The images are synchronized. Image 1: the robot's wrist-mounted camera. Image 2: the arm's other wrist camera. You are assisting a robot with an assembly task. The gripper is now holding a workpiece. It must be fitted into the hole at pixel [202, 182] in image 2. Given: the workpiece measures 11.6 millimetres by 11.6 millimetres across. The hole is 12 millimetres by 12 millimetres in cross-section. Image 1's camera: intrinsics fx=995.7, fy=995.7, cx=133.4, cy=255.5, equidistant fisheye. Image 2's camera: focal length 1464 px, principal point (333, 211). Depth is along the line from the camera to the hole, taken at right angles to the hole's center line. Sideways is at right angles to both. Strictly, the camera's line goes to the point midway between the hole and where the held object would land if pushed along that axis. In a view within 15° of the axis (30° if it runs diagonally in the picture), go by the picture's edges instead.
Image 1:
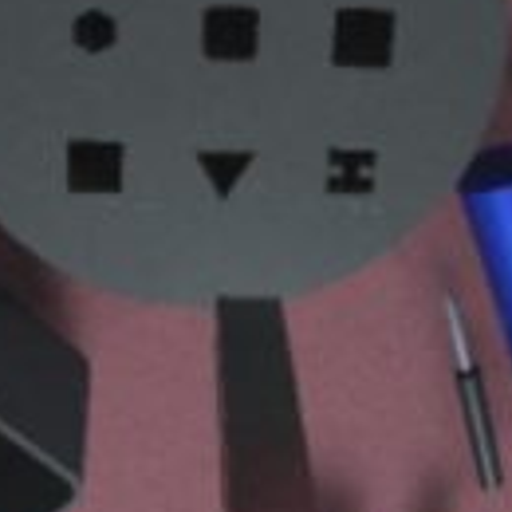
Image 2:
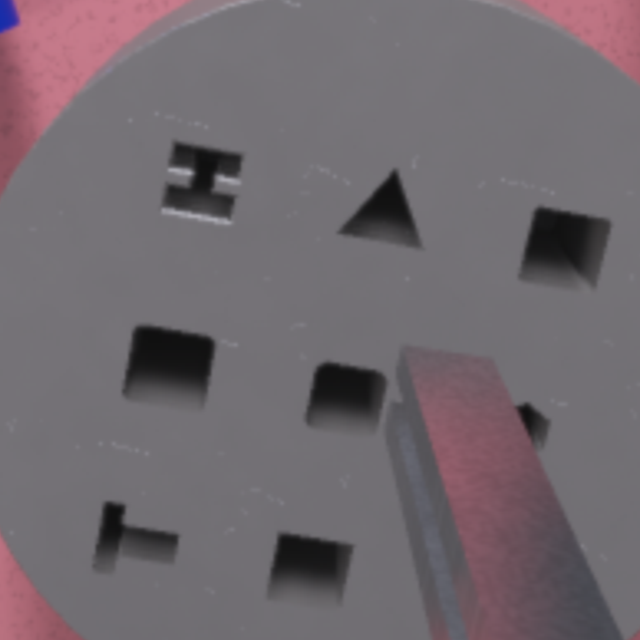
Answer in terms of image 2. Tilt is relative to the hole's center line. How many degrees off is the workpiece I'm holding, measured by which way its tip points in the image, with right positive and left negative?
-2°
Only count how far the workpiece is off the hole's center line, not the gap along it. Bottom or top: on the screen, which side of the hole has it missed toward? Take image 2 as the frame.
bottom
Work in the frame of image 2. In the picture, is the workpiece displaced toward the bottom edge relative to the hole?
Yes
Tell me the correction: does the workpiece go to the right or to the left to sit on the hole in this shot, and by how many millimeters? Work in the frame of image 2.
To the left, 34 millimeters
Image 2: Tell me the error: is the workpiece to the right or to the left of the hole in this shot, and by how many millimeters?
To the right, 34 millimeters
